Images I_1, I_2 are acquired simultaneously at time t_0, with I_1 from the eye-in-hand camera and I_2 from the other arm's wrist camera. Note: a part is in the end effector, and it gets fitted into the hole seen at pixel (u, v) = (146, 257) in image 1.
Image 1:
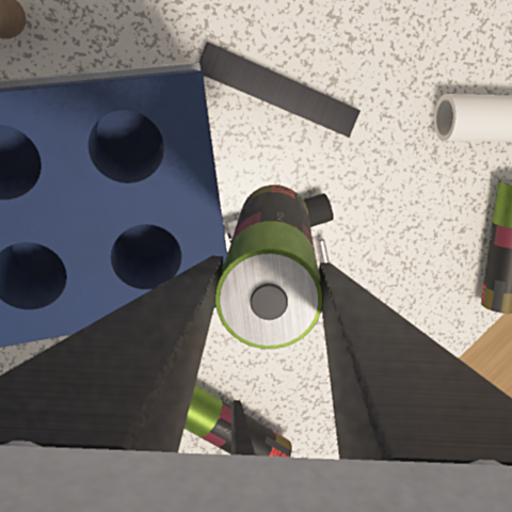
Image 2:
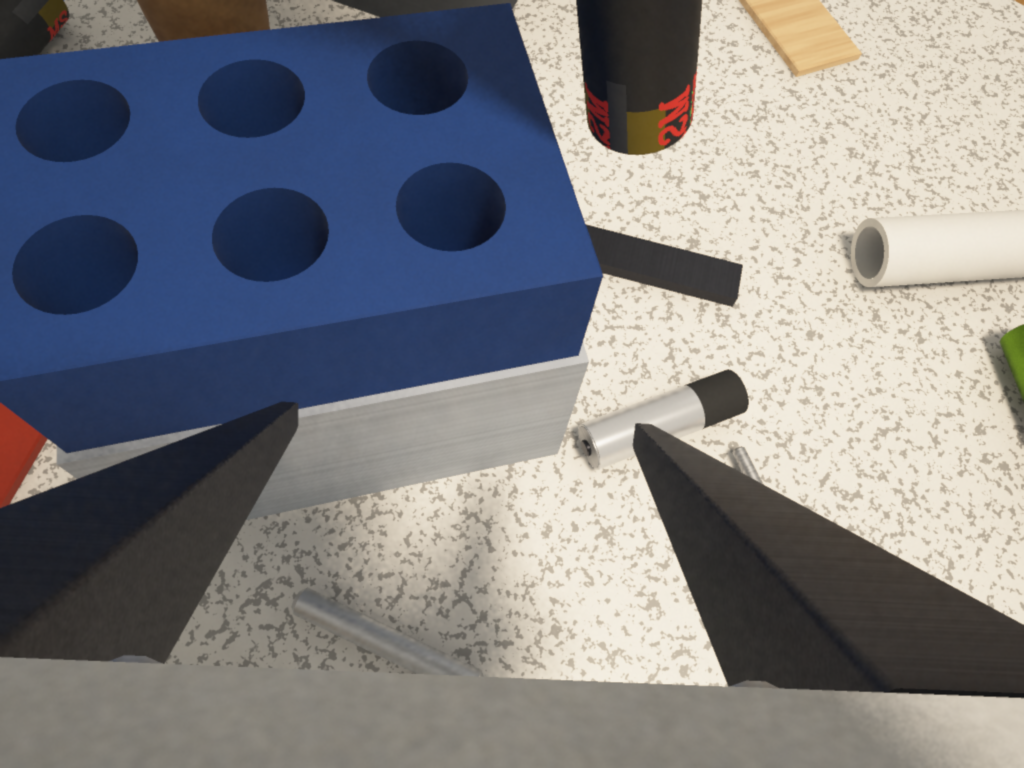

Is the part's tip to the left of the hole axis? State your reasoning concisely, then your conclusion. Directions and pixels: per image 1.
Tip at (274,217), hole at (146,257)
Gap along the axis ≈ 8.1 mm
Pushed straight in, it lands at (269,211)
Its miss has a component of 131.0 px right
Scale that way ≈ 3.2 px/mm
Offset = 131.0 / 3.2 = 40.9 mm
Final answer: No
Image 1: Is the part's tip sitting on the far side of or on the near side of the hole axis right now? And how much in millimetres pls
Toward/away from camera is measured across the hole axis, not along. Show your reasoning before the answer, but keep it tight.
Image 1: tip at (274,217), hole at (146,257)
Image 2: tip at (639,114), hole at (451,205)
Let g be the gap along the axis, d the offset away from image 1's camera, and s the offset to the right in image 1
s ≈ 40.9 mm
In image 1 it looks -12.2 mm out along the axis: 0.31 g + 0.89 d - 0.33 s = -12.2
In image 2 it looks 17.9 mm out along the axis: 0.61 g - 0.74 d + 0.29 s = 17.9
Solving: g = 8.2 mm, d = -1.4 mm
Final answer: 1.4 mm to the near side
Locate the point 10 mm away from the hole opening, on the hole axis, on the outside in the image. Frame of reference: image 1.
(146,268)
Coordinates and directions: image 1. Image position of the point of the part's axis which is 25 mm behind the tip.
(273,239)
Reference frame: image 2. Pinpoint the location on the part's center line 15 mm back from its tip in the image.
(639,55)
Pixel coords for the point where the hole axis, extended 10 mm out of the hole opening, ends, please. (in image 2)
(450,171)
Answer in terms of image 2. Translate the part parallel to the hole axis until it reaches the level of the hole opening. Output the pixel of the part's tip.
(631,143)
